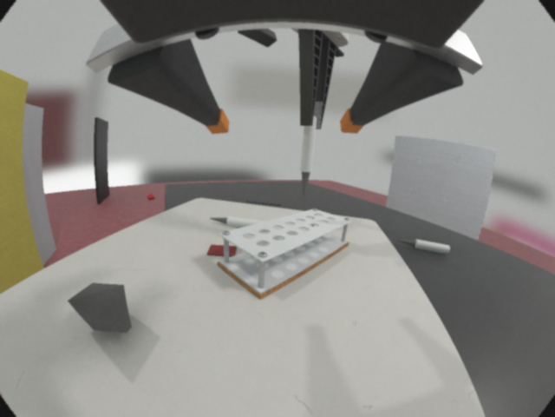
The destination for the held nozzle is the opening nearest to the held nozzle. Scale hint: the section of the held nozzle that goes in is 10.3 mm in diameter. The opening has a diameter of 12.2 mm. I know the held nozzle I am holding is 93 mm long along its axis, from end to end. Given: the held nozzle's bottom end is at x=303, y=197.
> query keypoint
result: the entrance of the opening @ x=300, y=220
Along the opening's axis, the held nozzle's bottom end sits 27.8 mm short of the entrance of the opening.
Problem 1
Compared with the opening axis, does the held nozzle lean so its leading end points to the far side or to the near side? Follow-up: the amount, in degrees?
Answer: 0°
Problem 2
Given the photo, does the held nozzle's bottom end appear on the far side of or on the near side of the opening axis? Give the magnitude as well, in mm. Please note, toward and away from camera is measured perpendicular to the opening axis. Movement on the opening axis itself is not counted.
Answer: Hard to tell from this view: somewhere between 13.0 mm to the near side and 3.0 mm to the far side. A closer look or another angle would help.
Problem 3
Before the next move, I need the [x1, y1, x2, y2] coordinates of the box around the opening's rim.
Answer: [295, 218, 305, 222]
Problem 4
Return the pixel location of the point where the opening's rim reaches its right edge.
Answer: x=305, y=220
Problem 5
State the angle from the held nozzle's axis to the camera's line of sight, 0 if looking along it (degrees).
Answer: 78°
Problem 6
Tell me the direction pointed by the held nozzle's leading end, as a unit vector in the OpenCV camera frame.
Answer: [-0.07, 0.96, 0.27]
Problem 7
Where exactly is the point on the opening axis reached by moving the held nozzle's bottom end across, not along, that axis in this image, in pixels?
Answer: x=303, y=197
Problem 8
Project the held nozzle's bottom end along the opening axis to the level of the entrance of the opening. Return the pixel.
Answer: x=300, y=220
